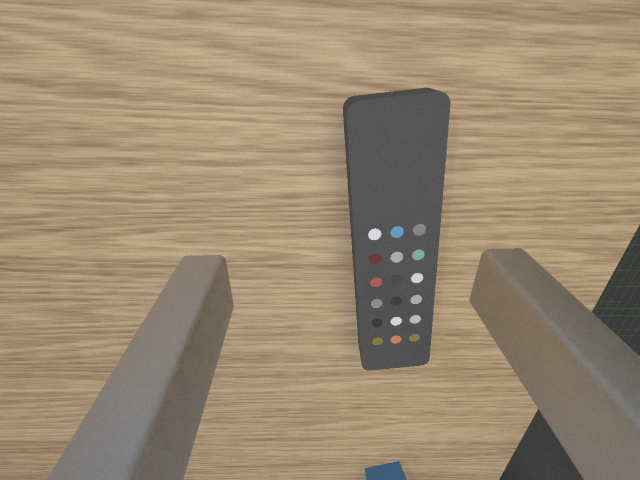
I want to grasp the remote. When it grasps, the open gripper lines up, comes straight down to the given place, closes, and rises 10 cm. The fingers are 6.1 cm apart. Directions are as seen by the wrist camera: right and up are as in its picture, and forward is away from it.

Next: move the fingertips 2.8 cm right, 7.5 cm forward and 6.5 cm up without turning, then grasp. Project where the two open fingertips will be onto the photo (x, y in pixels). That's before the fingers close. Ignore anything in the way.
(332, 124) and (460, 122)

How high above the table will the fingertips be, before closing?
1.2 cm

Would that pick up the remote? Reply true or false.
true

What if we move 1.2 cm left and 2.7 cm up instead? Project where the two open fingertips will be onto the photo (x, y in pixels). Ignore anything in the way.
(181, 174) and (426, 170)

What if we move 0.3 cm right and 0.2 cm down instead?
(241, 293) and (485, 286)
